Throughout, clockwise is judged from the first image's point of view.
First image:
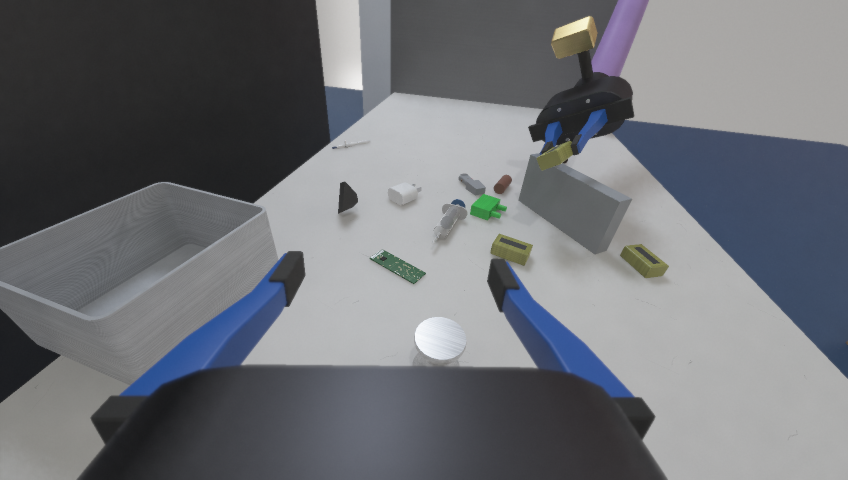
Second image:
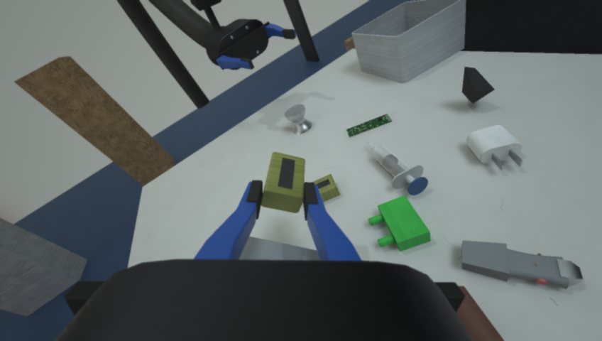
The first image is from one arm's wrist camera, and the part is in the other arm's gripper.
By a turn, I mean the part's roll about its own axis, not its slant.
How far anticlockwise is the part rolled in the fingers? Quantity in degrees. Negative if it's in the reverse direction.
10

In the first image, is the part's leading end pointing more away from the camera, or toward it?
Toward
